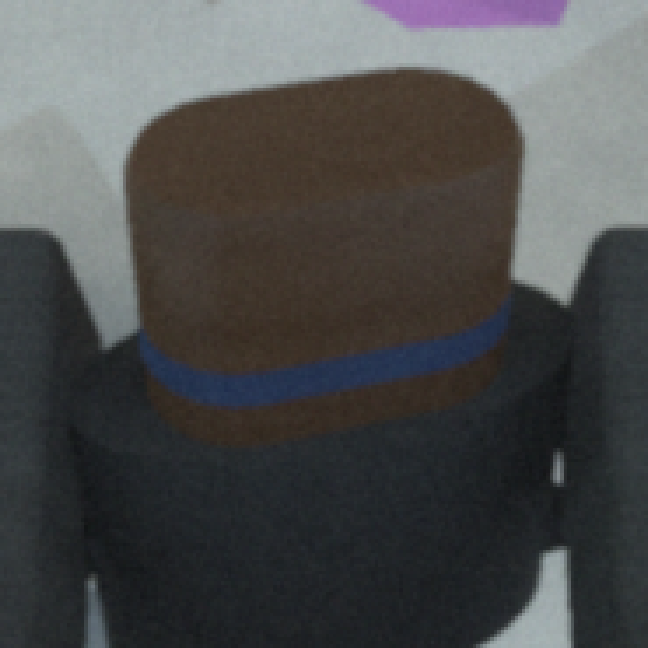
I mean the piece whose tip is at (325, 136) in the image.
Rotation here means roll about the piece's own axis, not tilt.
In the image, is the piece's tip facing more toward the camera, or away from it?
toward
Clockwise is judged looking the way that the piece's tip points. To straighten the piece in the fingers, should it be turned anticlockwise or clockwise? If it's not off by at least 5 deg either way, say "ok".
anticlockwise
